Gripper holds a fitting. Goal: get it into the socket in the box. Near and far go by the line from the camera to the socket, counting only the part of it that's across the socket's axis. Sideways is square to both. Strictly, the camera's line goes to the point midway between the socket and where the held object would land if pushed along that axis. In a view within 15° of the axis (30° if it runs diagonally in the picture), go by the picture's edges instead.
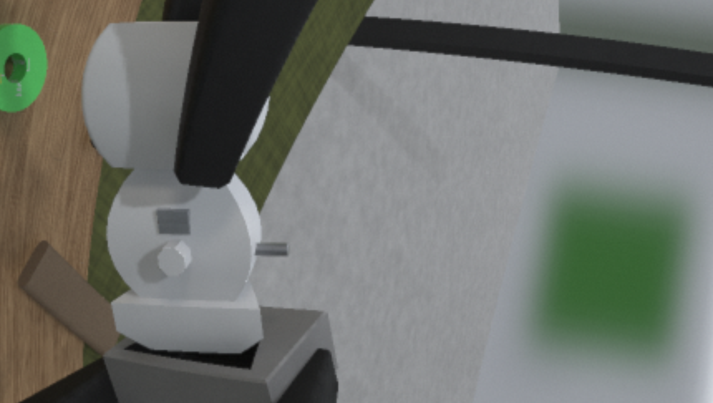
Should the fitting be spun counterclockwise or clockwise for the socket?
Clockwise
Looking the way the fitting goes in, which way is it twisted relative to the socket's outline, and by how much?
Counterclockwise, 19°
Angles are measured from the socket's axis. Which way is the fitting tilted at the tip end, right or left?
Left
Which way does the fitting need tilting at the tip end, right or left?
Right
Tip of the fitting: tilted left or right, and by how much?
Left by 5°
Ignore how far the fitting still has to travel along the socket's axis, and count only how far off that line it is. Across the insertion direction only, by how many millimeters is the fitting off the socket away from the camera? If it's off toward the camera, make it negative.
-2.3 mm
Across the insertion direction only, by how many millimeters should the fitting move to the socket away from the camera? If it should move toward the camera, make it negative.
+2.3 mm
